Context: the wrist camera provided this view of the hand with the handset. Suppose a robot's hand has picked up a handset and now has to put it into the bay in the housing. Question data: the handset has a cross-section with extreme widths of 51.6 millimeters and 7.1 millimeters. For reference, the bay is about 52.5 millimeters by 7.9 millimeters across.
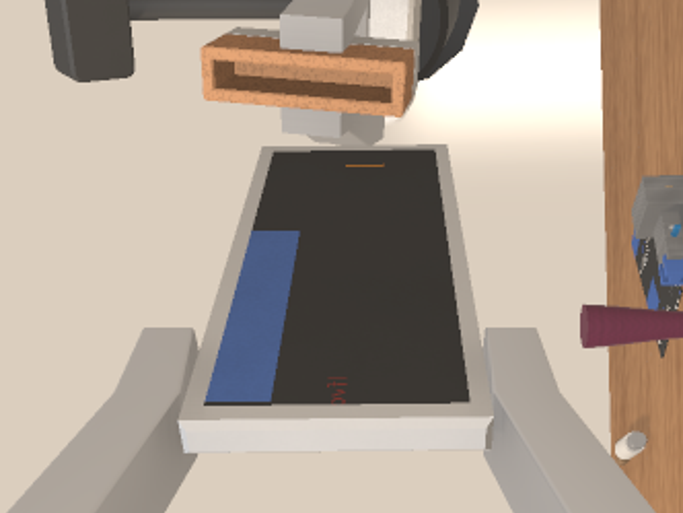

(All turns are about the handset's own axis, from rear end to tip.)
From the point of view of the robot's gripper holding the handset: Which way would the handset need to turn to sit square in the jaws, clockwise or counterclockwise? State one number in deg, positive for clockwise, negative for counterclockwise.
1

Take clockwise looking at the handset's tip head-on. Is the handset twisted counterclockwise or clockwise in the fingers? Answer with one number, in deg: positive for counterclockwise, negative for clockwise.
-1
